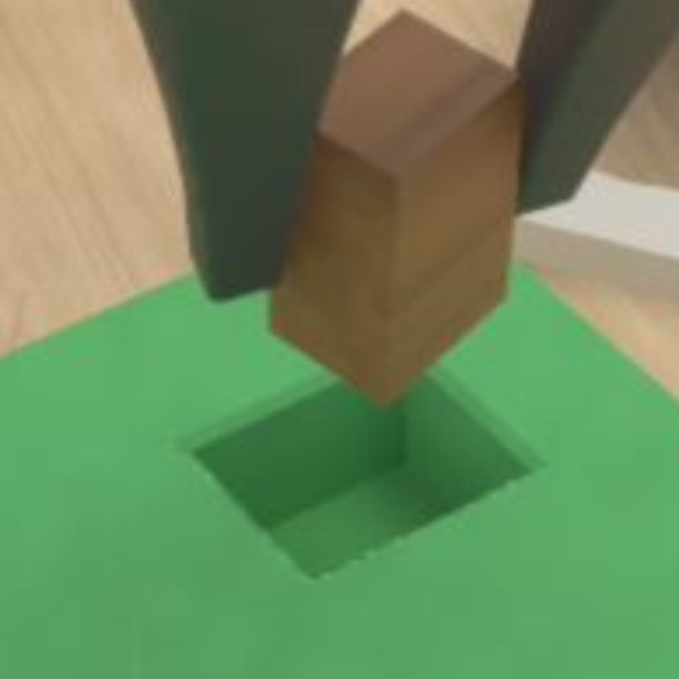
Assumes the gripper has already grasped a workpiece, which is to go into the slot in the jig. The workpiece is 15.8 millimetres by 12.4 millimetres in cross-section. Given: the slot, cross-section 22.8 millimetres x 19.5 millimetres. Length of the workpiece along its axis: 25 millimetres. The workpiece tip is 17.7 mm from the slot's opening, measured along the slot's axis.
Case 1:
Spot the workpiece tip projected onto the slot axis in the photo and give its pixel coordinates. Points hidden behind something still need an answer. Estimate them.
[353, 297]

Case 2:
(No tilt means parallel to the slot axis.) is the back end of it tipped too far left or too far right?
right

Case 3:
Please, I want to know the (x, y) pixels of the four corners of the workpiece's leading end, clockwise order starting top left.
[274, 334], [389, 236], [498, 302], [384, 405]

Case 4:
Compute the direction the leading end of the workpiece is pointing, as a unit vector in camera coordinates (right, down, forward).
[0.00, 0.68, 0.73]

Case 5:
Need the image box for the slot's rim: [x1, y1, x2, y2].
[188, 342, 533, 573]

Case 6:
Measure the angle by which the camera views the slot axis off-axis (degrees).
46.9

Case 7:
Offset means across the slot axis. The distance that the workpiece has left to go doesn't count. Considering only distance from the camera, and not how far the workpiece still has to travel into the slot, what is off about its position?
It is too close to the camera

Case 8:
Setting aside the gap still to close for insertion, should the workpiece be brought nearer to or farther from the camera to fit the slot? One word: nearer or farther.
farther

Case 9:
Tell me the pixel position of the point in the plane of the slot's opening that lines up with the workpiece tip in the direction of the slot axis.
[391, 475]

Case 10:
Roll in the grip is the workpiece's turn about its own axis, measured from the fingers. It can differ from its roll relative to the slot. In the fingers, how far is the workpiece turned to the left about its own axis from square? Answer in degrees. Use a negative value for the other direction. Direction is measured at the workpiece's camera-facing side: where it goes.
-27.6

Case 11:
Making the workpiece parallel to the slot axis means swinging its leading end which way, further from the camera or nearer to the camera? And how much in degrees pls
6.7° nearer

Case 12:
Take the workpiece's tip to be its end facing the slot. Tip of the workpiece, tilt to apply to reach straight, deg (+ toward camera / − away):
6.7°

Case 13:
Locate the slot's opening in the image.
[359, 453]

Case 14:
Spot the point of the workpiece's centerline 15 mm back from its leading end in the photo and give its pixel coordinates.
[395, 189]

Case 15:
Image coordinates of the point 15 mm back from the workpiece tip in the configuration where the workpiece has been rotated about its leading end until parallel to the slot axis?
[383, 174]

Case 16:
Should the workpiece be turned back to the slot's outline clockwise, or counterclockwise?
clockwise

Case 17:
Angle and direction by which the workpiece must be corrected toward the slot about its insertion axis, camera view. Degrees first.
16.5° clockwise

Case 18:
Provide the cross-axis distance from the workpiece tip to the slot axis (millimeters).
4.0
